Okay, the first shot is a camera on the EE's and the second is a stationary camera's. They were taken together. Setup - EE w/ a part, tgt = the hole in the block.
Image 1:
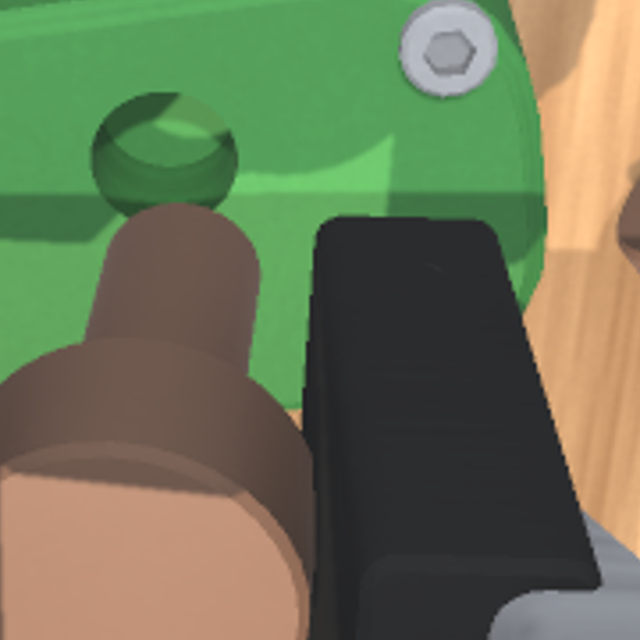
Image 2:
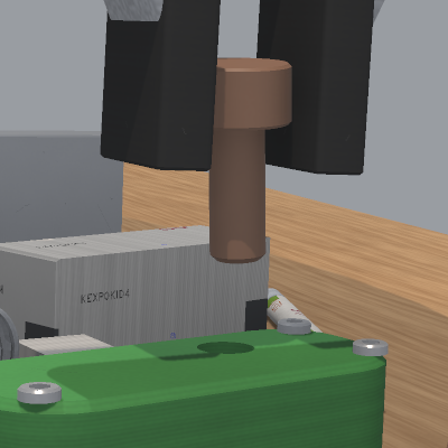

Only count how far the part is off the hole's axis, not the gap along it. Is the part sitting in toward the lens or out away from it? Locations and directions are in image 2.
out
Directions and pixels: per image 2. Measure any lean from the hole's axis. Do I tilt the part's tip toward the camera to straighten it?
Yes.
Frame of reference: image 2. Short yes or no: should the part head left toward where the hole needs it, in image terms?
Yes
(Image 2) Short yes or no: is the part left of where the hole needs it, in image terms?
No
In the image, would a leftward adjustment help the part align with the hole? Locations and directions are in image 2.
Yes
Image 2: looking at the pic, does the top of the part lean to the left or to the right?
left
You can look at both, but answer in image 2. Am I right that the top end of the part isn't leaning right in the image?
Yes
